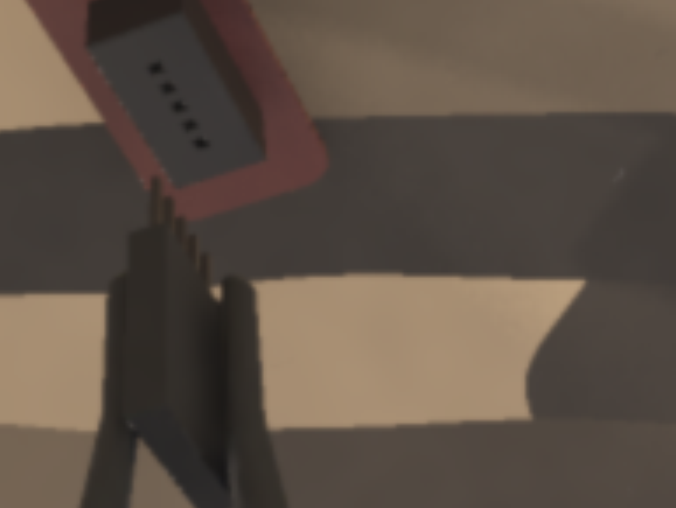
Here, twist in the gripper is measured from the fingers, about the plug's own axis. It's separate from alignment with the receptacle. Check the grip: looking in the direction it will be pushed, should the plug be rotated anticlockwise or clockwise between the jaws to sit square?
It should be rotated clockwise between the jaws.
